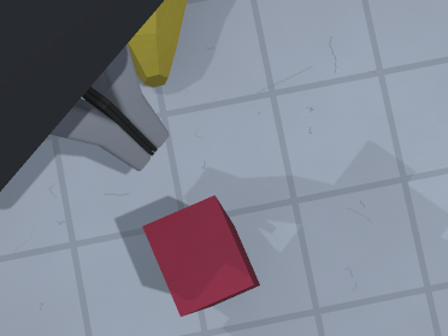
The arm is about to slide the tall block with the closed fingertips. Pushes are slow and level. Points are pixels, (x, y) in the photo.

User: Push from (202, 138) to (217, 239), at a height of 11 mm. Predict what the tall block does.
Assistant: It slides along with almost no turn.
